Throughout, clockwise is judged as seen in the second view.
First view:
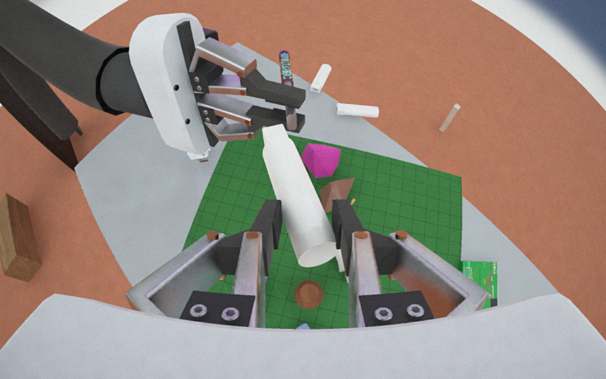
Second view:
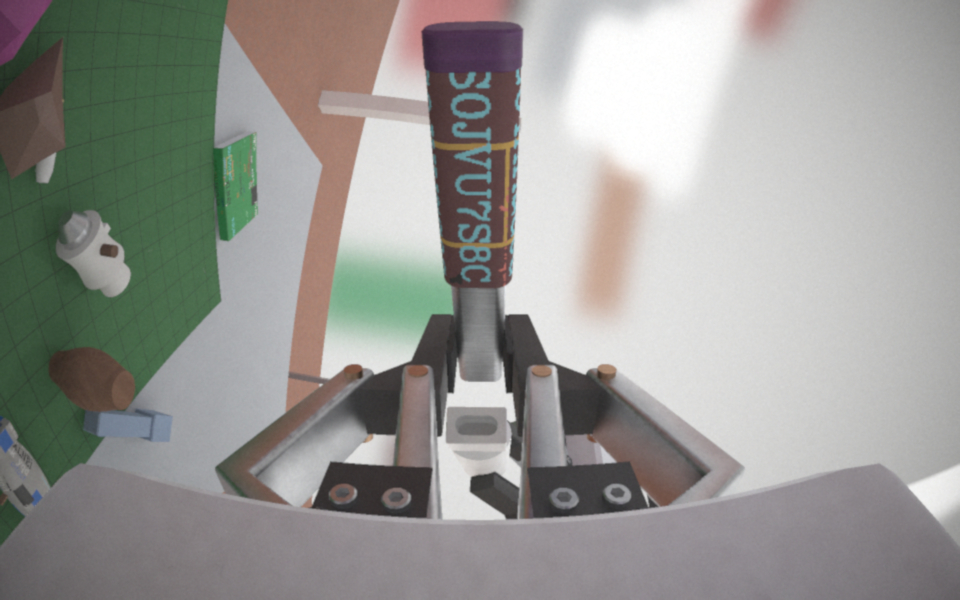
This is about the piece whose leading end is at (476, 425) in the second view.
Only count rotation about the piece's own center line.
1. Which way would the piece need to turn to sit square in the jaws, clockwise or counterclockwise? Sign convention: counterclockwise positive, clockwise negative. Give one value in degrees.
0.4
